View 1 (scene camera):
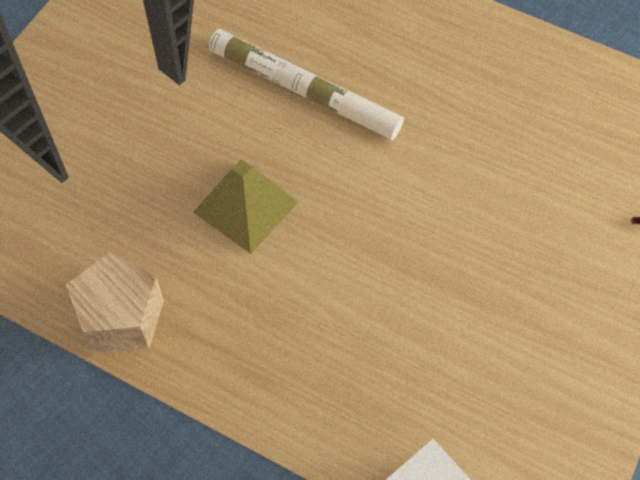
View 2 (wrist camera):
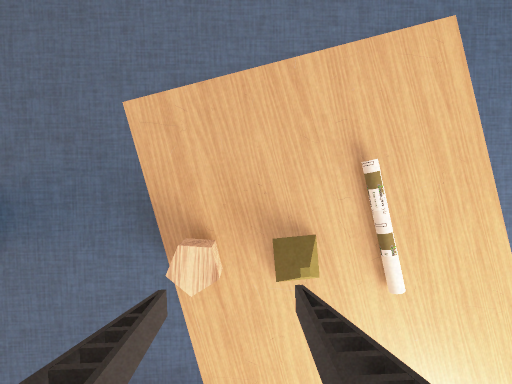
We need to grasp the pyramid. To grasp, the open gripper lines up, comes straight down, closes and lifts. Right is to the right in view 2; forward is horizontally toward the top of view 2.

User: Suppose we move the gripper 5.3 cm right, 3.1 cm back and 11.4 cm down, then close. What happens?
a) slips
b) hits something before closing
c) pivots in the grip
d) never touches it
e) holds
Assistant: e
